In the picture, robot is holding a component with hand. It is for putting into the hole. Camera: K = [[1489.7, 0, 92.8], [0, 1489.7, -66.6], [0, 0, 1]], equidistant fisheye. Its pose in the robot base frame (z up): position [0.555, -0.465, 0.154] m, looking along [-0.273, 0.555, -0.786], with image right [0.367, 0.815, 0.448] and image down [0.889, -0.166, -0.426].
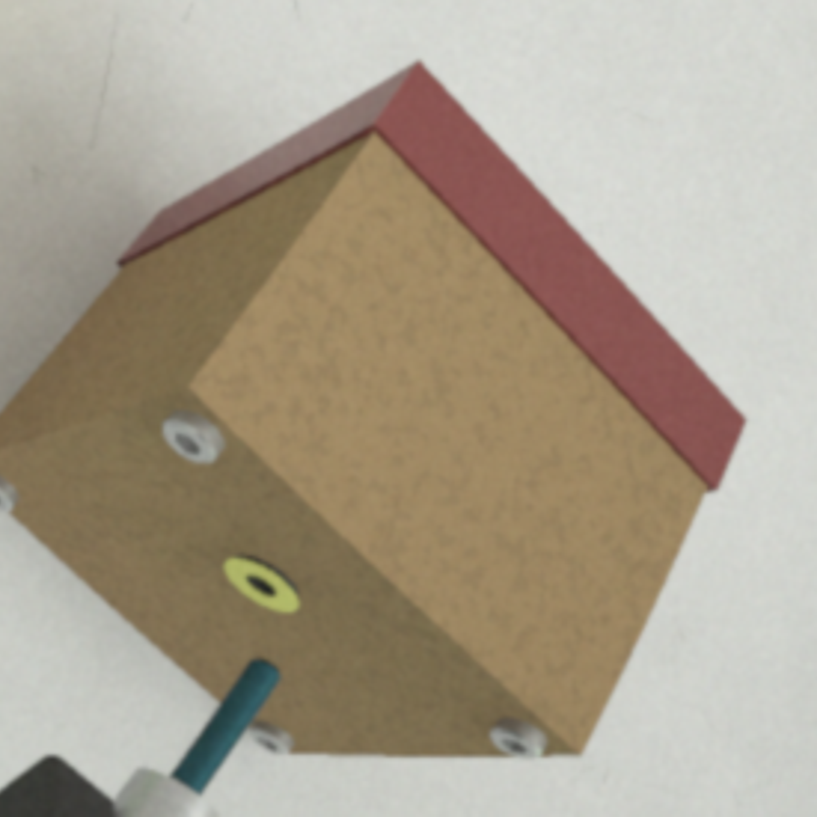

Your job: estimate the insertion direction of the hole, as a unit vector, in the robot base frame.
[-0.45, 0.89, 0.00]
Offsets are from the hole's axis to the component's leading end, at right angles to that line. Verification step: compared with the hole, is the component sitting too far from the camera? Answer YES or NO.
NO
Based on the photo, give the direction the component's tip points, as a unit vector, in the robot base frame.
[-0.45, 0.89, 0.00]
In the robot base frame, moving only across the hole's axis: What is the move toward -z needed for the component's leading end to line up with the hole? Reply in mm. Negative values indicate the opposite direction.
11.2
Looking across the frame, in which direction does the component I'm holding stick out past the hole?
To the right.
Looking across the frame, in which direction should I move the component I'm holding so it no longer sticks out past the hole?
To the left.
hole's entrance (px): (261,585)
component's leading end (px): (268,665)
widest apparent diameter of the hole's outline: 36 px
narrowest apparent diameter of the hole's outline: 14 px
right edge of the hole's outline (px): (276,595)
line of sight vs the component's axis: 70°
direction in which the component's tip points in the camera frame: [0.57, -0.55, 0.62]
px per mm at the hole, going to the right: 8.4
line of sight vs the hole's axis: 67°
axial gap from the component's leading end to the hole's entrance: 11.8 mm
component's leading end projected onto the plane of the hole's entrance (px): (322,584)
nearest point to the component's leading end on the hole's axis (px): (208,662)
